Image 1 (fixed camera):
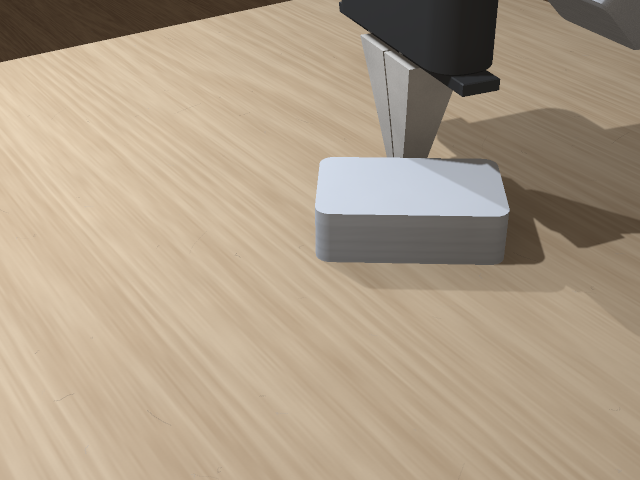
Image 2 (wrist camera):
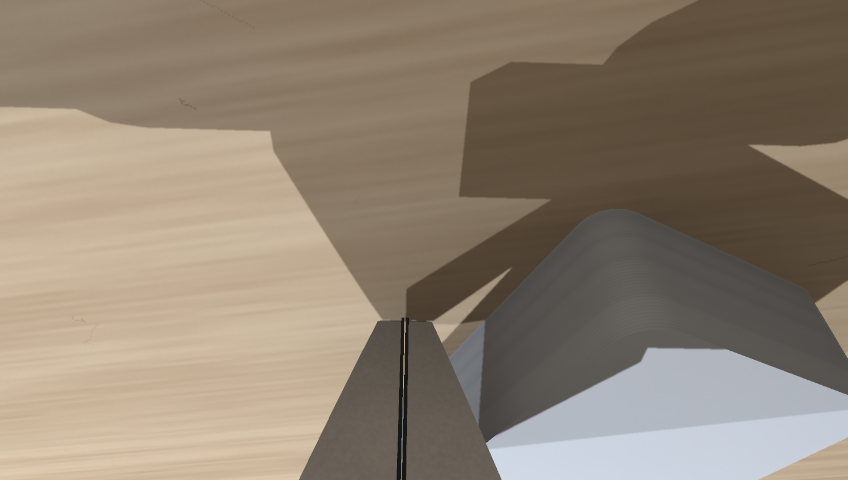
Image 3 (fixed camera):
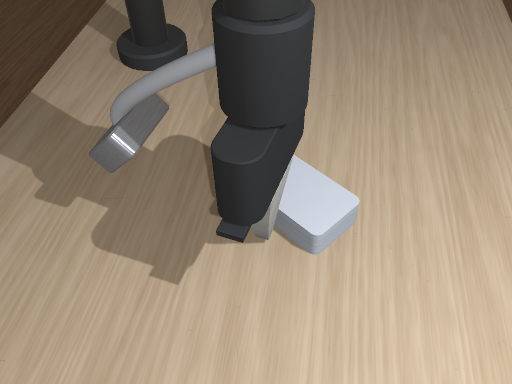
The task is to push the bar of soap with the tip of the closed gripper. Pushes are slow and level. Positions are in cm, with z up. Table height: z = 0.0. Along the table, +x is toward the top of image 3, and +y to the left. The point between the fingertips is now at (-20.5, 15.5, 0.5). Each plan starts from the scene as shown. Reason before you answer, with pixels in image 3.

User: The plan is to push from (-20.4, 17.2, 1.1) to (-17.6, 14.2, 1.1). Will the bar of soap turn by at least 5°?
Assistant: Center of mass: (299, 200)
Path: (244, 229) to (277, 203)
Looking along the push, its line passes 1.2 cm left of the center of mass.
Pushing on the left turns it clockwise.
Answer: Yes

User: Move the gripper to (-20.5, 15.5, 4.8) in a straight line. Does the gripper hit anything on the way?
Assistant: Path of the gripper's tip: (264, 234) to (264, 201)
Height above the table: 0.5 cm to 4.8 cm
Nothing is in the way.
Answer: No

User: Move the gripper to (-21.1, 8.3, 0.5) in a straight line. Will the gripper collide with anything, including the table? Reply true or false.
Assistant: Path of the gripper's tip: (264, 234) to (348, 238)
Height above the table: 0.5 cm to 0.5 cm
After 0.3 cm, a finger hits the bar of soap at (281, 210).
Answer: true

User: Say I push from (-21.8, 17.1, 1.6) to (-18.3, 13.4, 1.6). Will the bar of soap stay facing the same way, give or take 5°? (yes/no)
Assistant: Center of mass: (299, 200)
Path: (244, 238) to (287, 205)
Looking along the push, its line passes 0.2 cm left of the center of mass.
That leaves almost no lever to turn it.
Answer: yes

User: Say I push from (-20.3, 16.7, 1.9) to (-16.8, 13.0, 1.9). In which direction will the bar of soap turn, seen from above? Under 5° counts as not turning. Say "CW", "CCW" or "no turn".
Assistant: Center of mass: (299, 200)
Path: (249, 222) to (291, 190)
Looking along the push, its line passes 1.0 cm left of the center of mass.
Pushing on the left turns it clockwise.
Answer: CW

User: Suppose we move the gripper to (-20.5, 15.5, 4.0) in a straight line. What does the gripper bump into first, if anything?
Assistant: Path of the gripper's tip: (264, 234) to (264, 207)
Height above the table: 0.5 cm to 4.0 cm
Nothing is in the way.
Answer: Nothing
